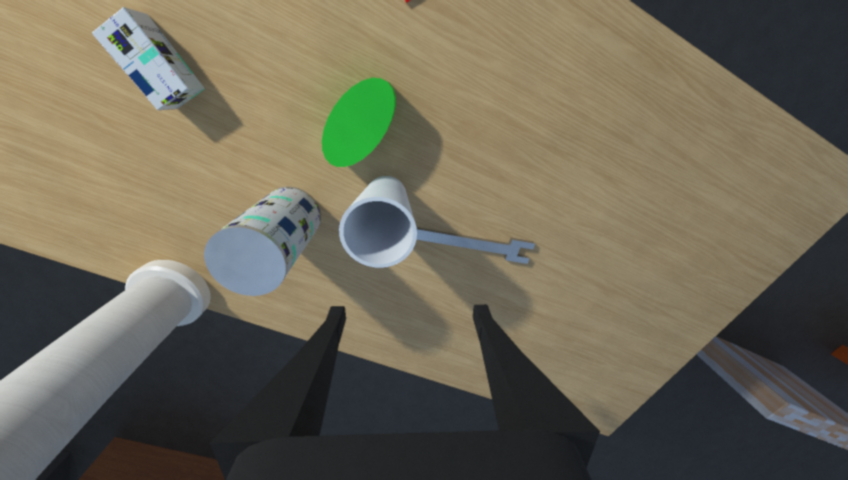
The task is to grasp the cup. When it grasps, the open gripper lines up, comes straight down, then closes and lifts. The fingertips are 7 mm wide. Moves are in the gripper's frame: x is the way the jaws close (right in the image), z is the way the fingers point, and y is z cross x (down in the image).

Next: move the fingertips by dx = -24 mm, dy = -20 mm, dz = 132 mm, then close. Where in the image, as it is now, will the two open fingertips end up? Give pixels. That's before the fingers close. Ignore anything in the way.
[343, 205] and [423, 205]

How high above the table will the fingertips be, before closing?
83 mm

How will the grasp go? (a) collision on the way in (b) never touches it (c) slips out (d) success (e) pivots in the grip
d

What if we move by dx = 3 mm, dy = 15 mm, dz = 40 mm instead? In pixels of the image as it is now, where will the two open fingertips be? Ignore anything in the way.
[362, 294] and [465, 293]

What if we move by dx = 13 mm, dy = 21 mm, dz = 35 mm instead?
[376, 305] and [480, 304]

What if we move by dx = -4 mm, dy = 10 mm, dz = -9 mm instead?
[338, 336] and [468, 334]

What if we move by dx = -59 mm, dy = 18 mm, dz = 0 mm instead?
[246, 338] and [371, 336]
